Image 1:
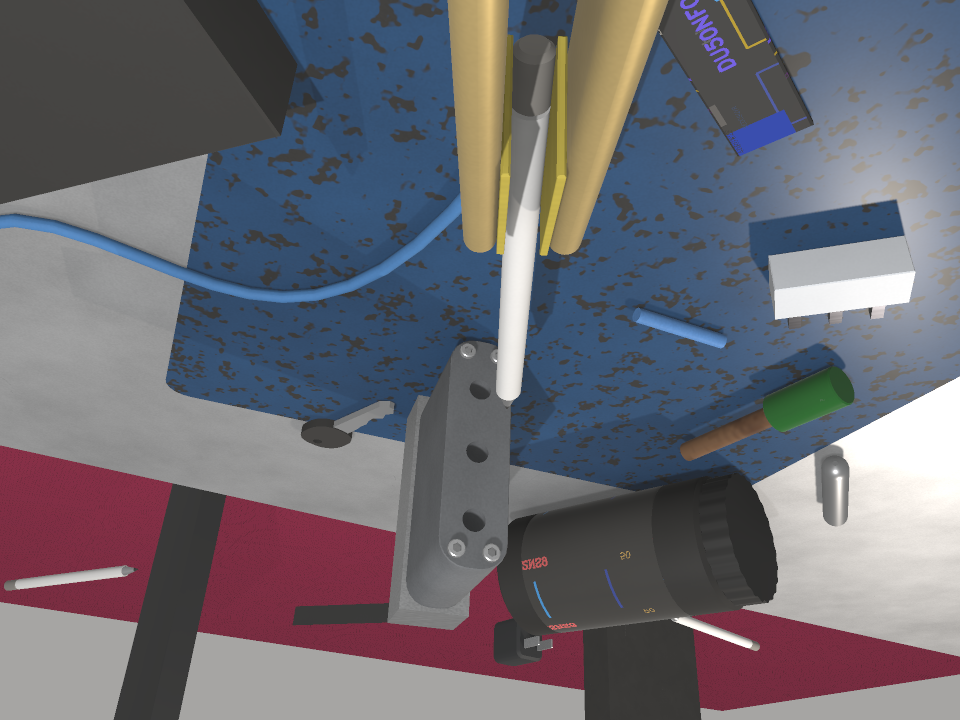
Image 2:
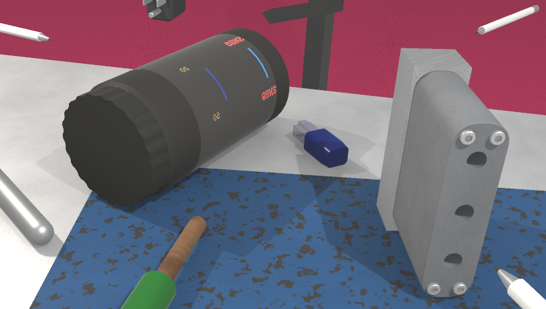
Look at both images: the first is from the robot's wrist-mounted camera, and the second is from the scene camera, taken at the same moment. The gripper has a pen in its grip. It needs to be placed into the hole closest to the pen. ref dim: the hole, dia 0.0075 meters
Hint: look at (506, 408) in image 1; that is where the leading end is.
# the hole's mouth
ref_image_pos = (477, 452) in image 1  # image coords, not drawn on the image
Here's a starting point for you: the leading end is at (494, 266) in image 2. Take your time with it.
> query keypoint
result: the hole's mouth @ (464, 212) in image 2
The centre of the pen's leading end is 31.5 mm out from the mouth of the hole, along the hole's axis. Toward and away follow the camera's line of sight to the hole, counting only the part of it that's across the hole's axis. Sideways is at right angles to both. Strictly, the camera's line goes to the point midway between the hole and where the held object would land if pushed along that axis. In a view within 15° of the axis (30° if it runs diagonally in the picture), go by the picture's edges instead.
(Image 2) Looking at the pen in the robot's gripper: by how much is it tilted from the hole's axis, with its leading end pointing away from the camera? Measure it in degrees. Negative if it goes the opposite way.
-9
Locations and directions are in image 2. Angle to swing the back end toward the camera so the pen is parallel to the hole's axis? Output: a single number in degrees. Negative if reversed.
9
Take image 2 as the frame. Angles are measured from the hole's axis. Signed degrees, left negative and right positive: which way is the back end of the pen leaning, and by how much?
+13°
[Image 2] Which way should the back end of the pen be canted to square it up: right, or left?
It should be canted left.
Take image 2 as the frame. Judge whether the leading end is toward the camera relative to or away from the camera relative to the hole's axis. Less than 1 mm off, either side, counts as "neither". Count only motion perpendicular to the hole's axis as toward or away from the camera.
neither
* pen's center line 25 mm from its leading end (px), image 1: (510, 365)
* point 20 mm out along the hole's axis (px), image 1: (495, 426)
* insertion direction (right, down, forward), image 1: [-0.28, 0.49, 0.83]
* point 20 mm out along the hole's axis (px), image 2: (483, 244)
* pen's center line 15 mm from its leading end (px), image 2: (523, 294)
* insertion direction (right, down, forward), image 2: [-0.08, -0.49, 0.87]
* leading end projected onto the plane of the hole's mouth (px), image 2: (463, 214)
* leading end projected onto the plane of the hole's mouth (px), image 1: (477, 450)
